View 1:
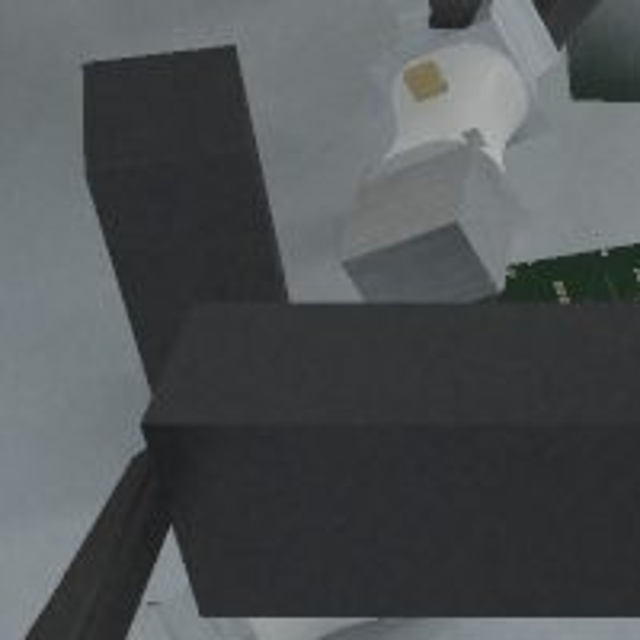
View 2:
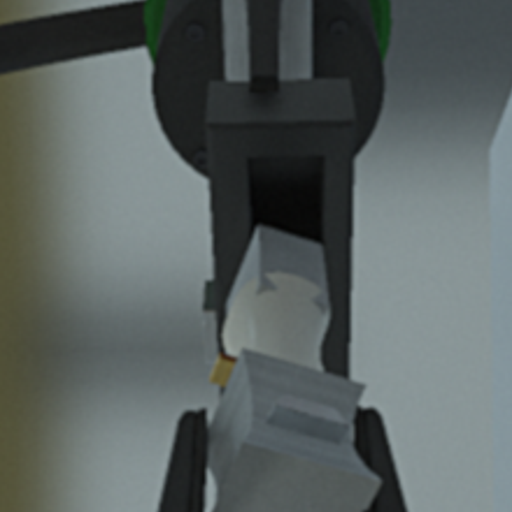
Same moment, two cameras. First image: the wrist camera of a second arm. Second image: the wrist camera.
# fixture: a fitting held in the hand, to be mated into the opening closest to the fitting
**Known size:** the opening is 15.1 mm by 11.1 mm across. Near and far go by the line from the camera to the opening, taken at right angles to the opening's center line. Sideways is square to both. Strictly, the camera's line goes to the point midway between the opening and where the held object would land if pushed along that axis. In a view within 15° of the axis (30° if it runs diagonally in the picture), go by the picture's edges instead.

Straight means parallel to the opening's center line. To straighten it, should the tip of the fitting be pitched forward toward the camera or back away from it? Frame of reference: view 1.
The tip should be pitched back away from the camera.
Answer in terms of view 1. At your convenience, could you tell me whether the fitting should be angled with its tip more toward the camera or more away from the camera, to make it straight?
Away
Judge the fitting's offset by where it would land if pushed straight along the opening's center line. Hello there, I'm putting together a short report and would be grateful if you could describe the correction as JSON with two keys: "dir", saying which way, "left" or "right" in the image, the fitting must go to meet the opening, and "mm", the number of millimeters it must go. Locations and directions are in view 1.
{"dir": "left", "mm": 1.6}
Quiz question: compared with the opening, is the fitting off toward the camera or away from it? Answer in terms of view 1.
Toward it
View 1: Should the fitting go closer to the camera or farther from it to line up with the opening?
Farther
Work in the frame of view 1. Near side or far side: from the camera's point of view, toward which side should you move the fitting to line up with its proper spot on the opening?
Far side
